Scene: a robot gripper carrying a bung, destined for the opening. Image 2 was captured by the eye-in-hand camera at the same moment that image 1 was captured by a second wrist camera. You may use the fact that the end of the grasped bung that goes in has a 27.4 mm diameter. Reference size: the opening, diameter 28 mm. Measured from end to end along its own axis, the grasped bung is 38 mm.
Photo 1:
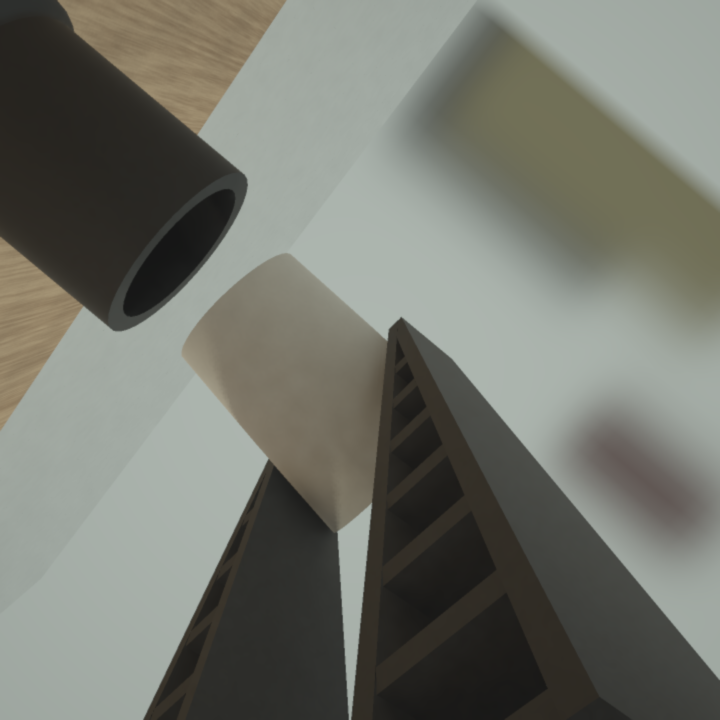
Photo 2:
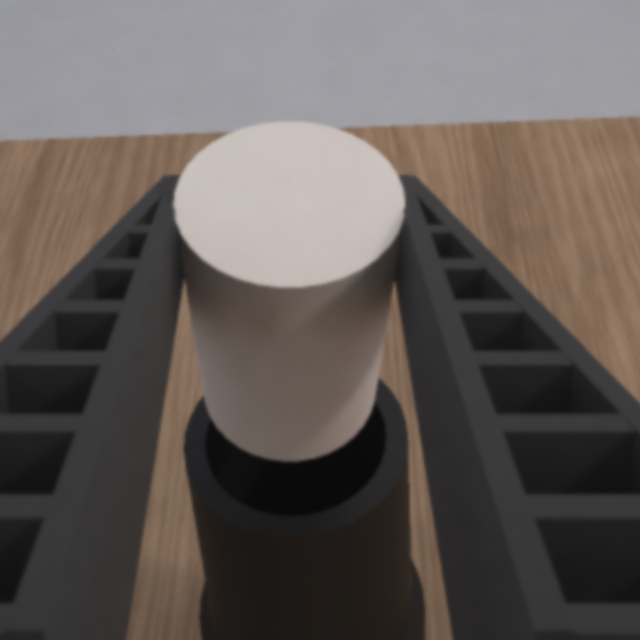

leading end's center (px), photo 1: (238,306)
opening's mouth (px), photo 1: (181,254)
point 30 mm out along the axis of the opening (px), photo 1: (316,366)
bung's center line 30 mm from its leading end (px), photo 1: (362,434)
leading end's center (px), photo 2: (289,383)
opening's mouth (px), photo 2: (295,435)
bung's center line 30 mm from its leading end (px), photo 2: (289,241)
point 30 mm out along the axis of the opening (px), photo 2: (281,290)
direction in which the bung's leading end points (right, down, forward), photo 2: [0.00, 0.81, 0.59]
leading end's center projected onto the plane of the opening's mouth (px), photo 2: (295,445)
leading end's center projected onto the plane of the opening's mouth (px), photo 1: (176,255)
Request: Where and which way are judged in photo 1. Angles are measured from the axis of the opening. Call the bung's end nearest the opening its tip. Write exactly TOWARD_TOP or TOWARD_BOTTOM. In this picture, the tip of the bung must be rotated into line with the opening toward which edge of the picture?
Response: TOWARD_BOTTOM
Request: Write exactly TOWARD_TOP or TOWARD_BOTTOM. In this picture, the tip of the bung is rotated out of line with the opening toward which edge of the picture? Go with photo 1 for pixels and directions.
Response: TOWARD_TOP
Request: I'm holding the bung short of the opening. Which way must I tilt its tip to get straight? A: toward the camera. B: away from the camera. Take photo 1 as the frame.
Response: A
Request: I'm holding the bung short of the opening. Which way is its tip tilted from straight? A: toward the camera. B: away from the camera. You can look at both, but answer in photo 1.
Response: B
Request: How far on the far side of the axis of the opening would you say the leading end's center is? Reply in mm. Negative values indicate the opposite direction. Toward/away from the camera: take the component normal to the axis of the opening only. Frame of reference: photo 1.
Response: -1.7
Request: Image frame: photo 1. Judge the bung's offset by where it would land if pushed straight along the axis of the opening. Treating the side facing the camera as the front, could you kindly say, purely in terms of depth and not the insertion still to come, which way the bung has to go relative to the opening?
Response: Toward the back
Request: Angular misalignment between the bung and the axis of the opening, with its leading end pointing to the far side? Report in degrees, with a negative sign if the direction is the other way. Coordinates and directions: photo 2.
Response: +6.3
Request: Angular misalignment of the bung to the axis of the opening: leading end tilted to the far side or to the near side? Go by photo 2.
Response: far side
